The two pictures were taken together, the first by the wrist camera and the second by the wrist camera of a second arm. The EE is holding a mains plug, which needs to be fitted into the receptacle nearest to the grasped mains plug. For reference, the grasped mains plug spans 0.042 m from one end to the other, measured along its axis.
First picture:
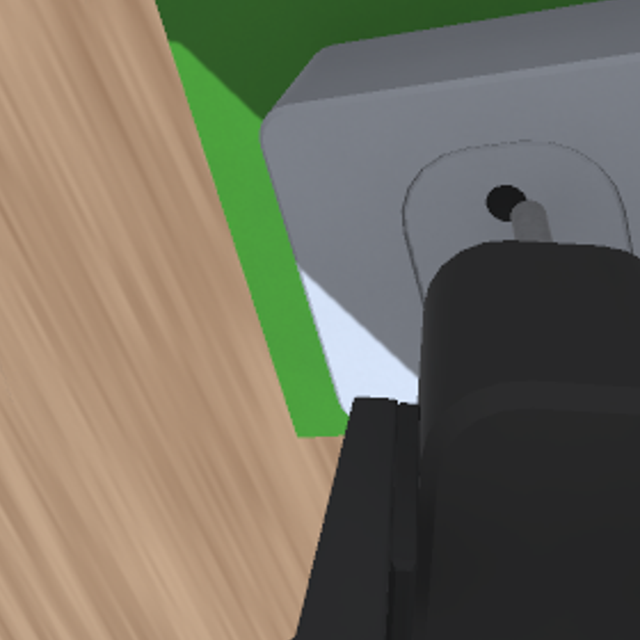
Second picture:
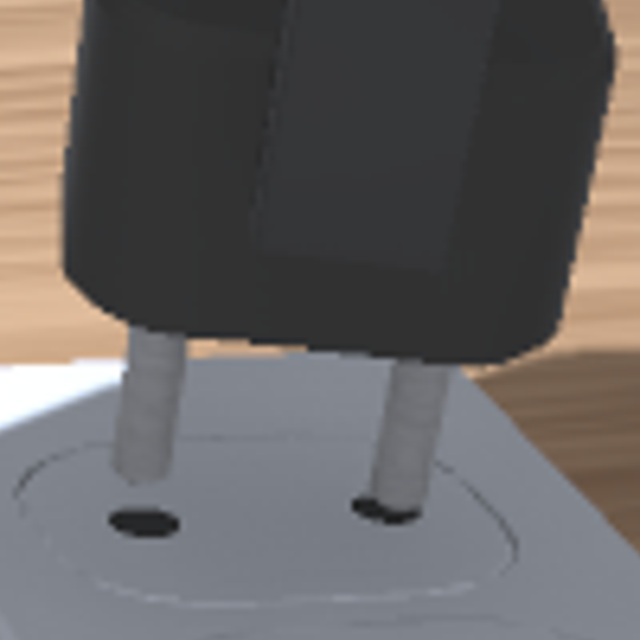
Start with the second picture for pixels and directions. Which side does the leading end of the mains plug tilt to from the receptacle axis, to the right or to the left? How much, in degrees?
left, 3°
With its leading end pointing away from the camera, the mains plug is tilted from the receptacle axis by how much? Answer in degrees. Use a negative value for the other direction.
9
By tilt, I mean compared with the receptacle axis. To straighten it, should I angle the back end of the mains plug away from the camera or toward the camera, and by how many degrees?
Away from the camera, 9 degrees
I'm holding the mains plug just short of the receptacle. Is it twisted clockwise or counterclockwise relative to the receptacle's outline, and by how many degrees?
Clockwise, 16 degrees.
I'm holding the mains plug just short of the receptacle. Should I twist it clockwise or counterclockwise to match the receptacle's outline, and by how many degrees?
Counterclockwise, 16 degrees.
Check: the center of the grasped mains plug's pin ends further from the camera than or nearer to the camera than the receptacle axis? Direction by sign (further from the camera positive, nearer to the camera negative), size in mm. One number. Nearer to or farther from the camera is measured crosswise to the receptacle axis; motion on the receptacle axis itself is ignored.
-0.2
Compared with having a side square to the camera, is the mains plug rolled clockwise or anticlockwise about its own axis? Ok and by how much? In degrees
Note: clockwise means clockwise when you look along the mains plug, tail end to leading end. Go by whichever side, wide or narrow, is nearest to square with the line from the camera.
anticlockwise, 8°
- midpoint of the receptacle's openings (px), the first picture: (521, 268)
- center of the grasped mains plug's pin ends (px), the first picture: (521, 280)
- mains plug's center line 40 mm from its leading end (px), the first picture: (565, 551)
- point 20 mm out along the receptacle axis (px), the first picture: (508, 373)
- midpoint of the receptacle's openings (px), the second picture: (266, 515)
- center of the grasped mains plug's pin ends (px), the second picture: (268, 484)
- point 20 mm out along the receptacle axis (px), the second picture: (292, 263)
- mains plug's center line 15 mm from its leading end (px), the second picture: (298, 310)
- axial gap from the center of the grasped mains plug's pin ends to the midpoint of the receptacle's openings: 2.6 mm
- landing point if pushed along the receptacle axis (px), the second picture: (265, 516)
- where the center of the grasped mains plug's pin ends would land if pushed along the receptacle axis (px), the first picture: (522, 269)
